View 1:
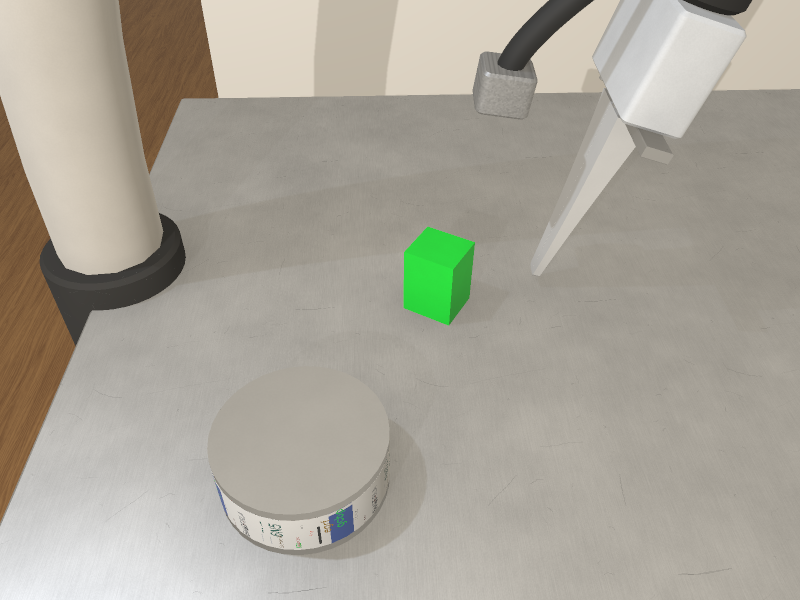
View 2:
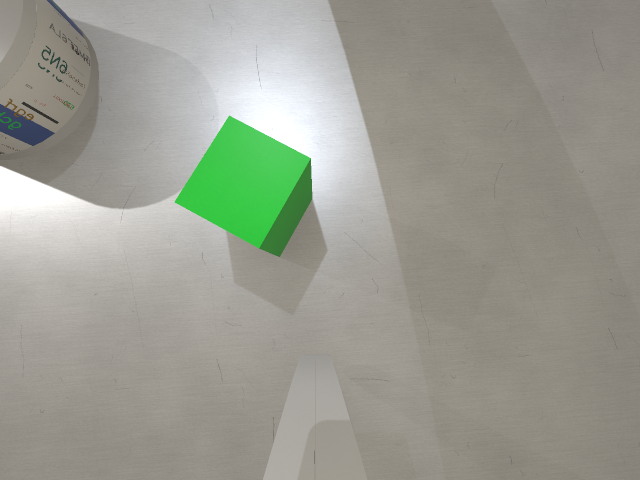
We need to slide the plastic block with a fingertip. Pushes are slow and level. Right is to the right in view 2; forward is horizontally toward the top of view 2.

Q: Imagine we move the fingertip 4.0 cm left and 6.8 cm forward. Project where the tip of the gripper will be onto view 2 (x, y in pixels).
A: (226, 201)

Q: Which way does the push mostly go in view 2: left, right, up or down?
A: up

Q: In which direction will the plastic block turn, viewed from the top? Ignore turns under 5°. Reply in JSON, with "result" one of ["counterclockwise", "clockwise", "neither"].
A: {"result": "clockwise"}

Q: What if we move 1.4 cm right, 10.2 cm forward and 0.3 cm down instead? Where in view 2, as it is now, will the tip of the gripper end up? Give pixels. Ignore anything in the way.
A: (345, 134)

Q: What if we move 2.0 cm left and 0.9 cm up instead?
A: (263, 366)
